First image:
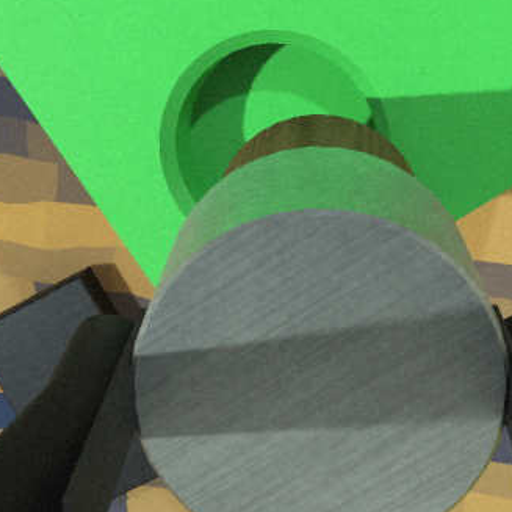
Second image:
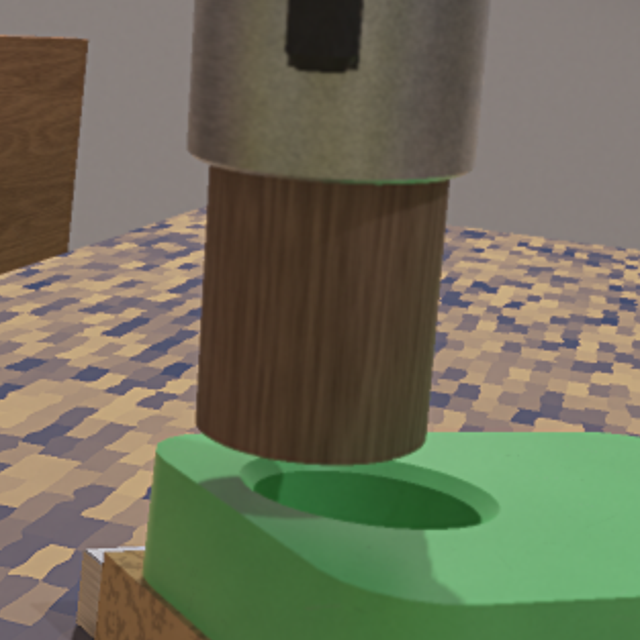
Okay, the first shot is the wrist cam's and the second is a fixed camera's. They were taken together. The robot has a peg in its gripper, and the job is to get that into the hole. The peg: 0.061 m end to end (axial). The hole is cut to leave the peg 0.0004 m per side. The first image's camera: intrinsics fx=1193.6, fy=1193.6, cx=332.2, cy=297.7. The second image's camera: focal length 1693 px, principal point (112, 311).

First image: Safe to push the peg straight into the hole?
No. Tilt the peg's tail end 5 degrees left and 3 degrees up in the image, pivoting on its tip. Shift the peg 0.71 cm left and 0.81 cm up in the image. Then slide it straight in.
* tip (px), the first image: (318, 217)
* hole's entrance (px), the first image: (274, 148)
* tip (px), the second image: (310, 426)
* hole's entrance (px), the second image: (368, 488)
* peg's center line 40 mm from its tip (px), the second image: (332, 109)
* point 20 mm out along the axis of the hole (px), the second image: (388, 338)
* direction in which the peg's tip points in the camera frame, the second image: [-0.04, 0.97, 0.25]
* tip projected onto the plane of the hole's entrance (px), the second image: (301, 493)
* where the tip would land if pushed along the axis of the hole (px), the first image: (323, 204)

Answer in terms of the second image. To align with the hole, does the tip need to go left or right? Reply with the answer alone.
right

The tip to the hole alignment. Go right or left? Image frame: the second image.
right
